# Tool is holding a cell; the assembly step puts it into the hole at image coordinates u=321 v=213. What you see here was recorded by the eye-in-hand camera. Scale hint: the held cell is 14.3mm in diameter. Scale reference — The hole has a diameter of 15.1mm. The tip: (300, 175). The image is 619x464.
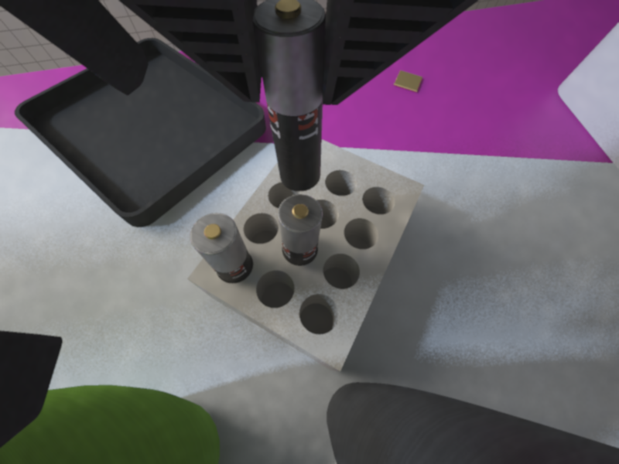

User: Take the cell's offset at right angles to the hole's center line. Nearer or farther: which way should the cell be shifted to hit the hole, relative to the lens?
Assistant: Farther

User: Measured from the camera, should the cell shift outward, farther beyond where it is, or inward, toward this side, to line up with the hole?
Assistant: Outward

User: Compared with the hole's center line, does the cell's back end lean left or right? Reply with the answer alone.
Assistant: left

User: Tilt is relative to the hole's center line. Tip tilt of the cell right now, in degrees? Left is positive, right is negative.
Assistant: -3°

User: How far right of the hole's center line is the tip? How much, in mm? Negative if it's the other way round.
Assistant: -10

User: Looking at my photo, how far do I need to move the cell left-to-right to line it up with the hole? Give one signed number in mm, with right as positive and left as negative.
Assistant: +10 mm
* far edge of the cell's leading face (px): (301, 159)
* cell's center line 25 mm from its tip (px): (296, 118)
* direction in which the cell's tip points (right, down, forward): [0.02, 0.44, 0.90]
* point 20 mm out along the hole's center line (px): (325, 188)
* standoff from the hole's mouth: 29 mm
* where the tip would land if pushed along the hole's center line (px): (299, 215)
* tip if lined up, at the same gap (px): (327, 173)
